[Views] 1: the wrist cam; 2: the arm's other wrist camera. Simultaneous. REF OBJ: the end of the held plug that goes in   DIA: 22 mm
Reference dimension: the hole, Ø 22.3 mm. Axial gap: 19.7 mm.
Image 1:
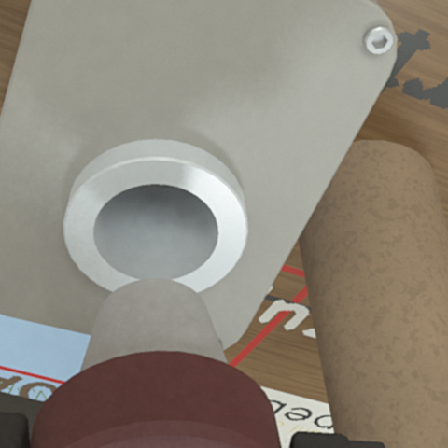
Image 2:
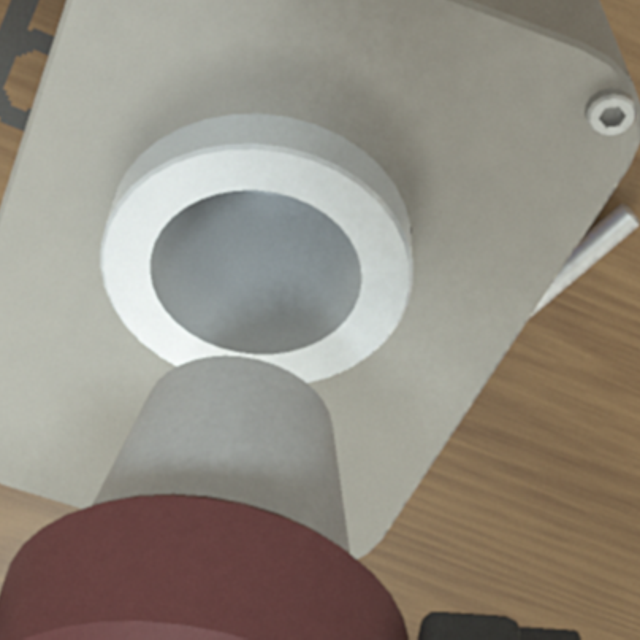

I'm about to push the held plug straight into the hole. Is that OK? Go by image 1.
Not yet. Tilt the held plug's rear end 2.6° left, pivoting on its leading end. Then slide it straight in.
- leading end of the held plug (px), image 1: [152, 320]
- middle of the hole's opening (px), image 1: [156, 234]
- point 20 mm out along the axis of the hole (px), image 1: [153, 322]
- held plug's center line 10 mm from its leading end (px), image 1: [154, 375]
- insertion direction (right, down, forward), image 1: [-0.03, -0.48, 0.88]
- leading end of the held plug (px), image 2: [238, 423]
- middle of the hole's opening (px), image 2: [255, 276]
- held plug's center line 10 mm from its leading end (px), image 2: [222, 520]
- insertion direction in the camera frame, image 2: [0.07, -0.48, 0.87]
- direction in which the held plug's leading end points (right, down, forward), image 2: [0.12, -0.50, 0.86]
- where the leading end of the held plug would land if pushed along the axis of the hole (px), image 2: [255, 276]
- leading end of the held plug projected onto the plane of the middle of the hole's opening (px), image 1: [156, 234]
